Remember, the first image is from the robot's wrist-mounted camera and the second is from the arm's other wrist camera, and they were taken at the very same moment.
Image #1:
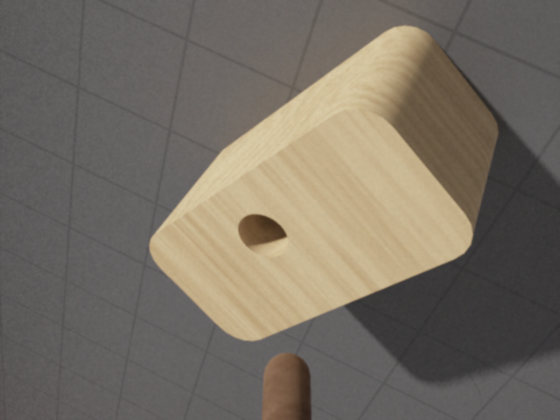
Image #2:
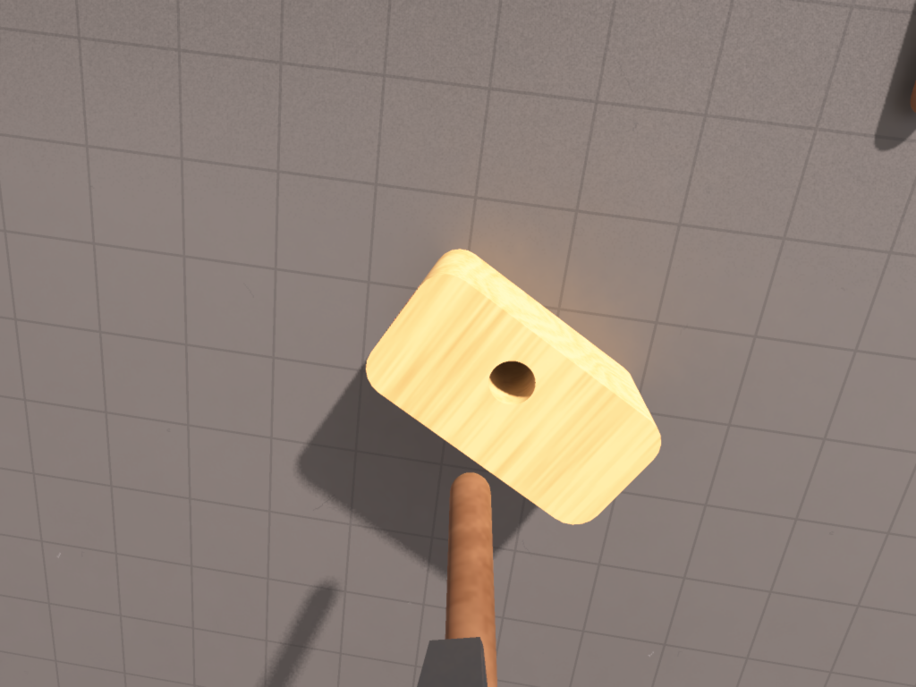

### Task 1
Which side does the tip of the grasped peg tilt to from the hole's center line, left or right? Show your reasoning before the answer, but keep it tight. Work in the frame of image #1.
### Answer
Tip at x=287, y=358
10 mm back along its center line: x=286, y=413
If it were straight, that would be at x=262, y=410
The difference has a component of 22.2 px right
At about 6.99 px/mm, that's 22.2 / 6.99 = 3.2 mm
Its back end leans asin(3.2 / 10) = 19° that way, so its tip points left
Final answer: left
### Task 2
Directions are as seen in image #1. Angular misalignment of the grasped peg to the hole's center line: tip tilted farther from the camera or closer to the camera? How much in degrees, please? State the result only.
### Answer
8° farther
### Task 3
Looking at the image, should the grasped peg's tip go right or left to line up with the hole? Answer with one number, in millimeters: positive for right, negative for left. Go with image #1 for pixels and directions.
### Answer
-12.9
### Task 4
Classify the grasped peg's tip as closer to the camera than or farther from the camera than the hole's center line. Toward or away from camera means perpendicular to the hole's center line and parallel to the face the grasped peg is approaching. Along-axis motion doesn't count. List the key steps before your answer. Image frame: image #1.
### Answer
Image #1: tip at x=287, y=358, hole at x=262, y=236
Image #2: tip at x=470, y=477, hole at x=511, y=382
Let g be the gap along the axis, d the offset away from image #1's camera, and s the offset to the right in image #1
s ≈ 12.9 mm
In image #1 it looks 14.2 mm out along the axis: 0.72 g + 0.69 d - 0.05 s = 14.2
In image #2 it looks -7.1 mm across the axis (right is positive): -0.98 d - 0.21 s = -7.1
Solving: g = 16.3 mm, d = 4.5 mm
Final answer: farther
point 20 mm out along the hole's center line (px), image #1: x=211, y=318
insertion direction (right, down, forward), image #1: [0.36, -0.58, 0.73]
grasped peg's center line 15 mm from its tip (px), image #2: x=470, y=552
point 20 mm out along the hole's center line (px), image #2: x=511, y=427
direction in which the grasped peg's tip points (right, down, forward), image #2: [0.02, -0.61, 0.79]
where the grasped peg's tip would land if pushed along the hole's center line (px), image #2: x=475, y=435
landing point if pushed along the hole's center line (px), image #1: x=320, y=288
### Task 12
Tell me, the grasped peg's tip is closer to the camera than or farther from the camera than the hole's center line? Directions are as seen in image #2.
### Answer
farther
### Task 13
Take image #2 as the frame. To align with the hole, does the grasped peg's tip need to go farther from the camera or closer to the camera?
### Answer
closer
